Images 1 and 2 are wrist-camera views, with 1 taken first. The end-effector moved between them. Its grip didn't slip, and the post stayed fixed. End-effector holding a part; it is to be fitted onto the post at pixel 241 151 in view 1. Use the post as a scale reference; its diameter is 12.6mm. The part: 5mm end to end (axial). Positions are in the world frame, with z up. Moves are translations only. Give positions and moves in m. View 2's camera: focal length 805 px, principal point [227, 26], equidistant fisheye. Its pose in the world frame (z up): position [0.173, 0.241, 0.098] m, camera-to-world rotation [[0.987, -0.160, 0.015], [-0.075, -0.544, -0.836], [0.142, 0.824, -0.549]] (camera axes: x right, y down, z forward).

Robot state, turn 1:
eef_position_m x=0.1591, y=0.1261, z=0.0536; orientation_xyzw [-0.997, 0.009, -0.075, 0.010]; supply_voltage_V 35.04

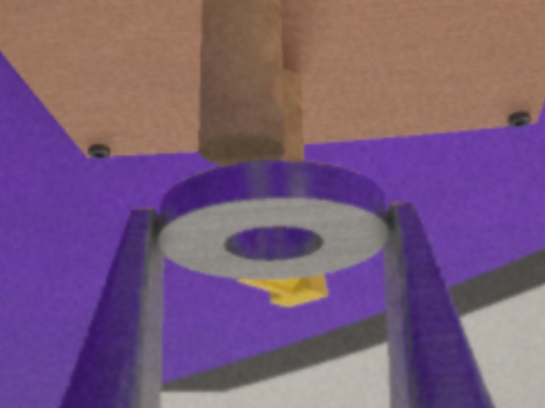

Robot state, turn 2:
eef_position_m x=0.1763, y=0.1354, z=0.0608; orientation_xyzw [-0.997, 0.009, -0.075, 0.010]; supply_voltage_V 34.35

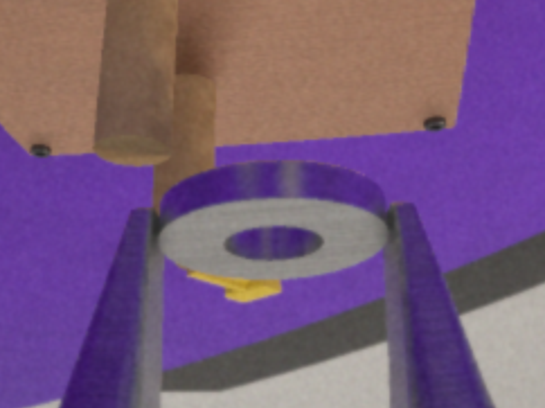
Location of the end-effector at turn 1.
x=0.1591, y=0.1261, z=0.0536
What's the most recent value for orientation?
[-0.997, 0.009, -0.075, 0.010]
